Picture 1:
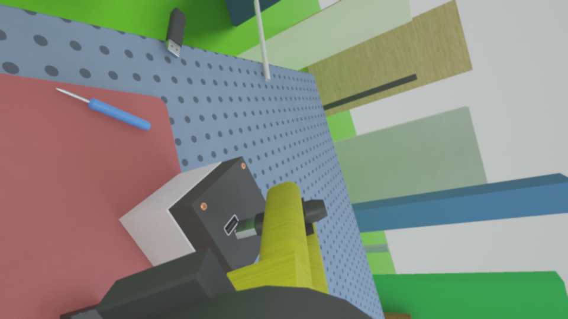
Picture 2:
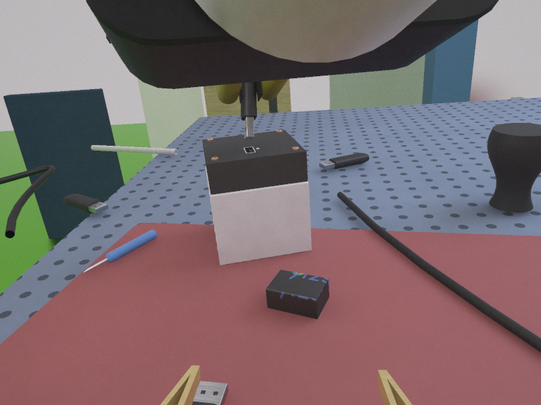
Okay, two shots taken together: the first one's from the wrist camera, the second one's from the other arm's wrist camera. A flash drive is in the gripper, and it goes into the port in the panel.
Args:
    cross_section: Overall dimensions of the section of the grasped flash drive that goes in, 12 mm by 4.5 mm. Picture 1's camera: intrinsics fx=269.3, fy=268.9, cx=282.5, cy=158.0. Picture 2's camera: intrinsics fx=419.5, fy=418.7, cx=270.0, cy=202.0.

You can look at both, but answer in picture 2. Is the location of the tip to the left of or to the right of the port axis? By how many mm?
1 mm right
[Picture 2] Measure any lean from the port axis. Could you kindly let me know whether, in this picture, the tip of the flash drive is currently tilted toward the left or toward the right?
The tip is tilted toward the left.
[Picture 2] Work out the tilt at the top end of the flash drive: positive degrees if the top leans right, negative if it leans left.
+5°
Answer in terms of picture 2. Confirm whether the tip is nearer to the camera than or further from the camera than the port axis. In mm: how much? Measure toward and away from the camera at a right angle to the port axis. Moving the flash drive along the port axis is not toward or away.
6 mm nearer
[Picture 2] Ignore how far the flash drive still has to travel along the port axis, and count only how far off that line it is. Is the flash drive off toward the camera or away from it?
toward
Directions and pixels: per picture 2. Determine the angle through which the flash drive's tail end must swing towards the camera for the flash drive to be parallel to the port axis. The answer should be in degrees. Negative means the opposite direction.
23
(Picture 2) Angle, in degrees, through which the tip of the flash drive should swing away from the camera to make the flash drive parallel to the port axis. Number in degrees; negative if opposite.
23
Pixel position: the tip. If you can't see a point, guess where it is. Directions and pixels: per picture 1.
(237, 230)
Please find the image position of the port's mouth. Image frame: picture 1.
(231, 224)
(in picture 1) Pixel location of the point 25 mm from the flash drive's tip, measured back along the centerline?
(278, 219)
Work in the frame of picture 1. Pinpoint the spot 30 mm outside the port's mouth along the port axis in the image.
(271, 219)
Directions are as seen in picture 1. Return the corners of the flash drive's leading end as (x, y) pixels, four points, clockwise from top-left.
(237, 221), (240, 227), (237, 239), (234, 233)
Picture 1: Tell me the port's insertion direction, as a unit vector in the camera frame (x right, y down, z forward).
[-0.85, 0.23, 0.48]
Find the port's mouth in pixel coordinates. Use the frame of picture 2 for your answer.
(249, 150)
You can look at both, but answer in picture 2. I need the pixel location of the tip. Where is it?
(249, 138)
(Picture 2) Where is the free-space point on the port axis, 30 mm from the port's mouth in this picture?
(244, 101)
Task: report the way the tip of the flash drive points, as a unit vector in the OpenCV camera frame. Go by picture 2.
[0.02, 1.00, 0.01]
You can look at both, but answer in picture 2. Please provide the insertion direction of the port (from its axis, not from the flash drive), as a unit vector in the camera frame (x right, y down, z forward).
[0.08, 0.92, 0.39]
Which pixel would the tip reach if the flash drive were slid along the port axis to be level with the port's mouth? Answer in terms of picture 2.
(250, 152)
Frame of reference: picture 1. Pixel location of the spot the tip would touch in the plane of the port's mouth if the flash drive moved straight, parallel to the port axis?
(226, 231)
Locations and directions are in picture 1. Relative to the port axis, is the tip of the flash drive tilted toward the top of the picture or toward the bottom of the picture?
down
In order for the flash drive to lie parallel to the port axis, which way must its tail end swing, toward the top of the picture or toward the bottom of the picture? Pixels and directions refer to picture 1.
down
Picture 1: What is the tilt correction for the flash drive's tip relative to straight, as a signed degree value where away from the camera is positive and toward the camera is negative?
+22°
